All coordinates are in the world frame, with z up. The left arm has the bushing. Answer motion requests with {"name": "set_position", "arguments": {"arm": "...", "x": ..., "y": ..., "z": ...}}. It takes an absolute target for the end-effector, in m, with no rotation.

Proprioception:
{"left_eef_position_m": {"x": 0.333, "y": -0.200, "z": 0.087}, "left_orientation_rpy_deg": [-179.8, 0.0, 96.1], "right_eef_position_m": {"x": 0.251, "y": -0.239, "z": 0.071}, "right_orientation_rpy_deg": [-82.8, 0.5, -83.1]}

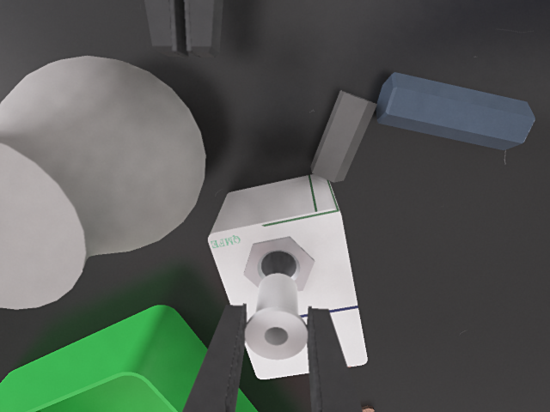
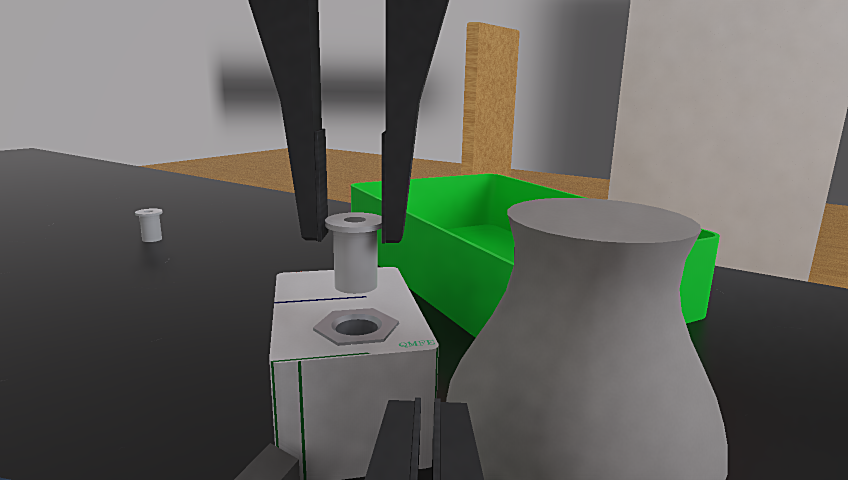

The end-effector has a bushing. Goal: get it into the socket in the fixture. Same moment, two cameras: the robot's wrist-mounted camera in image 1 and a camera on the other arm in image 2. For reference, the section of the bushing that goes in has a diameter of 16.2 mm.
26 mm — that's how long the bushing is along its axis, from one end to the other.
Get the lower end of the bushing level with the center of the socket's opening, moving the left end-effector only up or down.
{"name": "set_position", "arguments": {"arm": "left", "x": 0.333, "y": -0.200, "z": 0.071}}
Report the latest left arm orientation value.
[-179.8, 0.0, 96.1]
